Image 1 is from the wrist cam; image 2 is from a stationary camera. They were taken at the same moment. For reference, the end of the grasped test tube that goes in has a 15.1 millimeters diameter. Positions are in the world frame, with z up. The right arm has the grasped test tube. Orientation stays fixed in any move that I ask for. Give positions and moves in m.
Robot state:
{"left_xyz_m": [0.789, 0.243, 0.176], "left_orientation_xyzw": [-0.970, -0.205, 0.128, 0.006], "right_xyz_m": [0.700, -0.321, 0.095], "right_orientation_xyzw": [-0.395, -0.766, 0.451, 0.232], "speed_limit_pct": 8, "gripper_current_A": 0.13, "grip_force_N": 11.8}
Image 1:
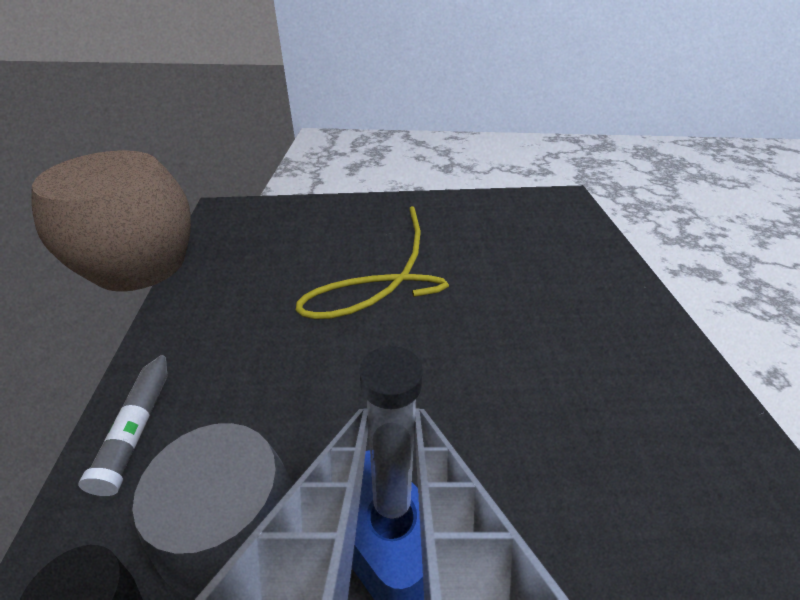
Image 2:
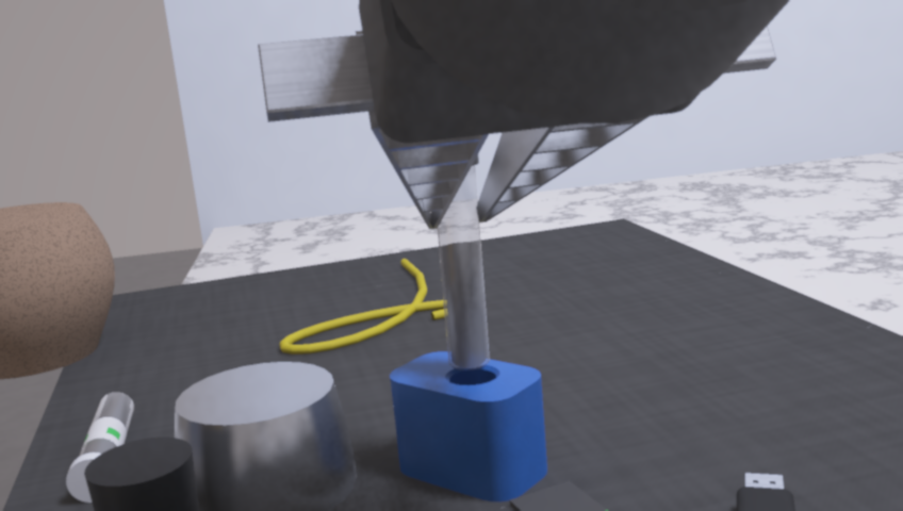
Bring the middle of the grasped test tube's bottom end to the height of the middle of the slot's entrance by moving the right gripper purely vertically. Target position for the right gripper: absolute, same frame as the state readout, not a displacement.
[0.700, -0.321, 0.092]
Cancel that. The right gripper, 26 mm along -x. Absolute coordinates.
[0.674, -0.321, 0.095]
